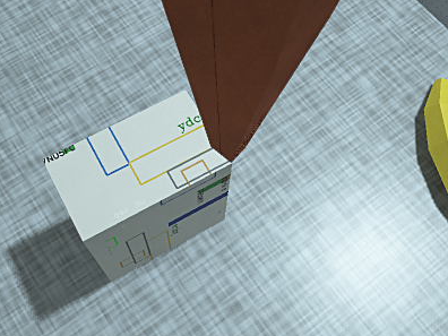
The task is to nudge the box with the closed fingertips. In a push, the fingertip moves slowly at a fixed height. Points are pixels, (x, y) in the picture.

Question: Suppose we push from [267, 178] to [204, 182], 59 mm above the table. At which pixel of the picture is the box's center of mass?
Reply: [145, 193]

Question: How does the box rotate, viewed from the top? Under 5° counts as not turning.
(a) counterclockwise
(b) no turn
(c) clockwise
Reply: b
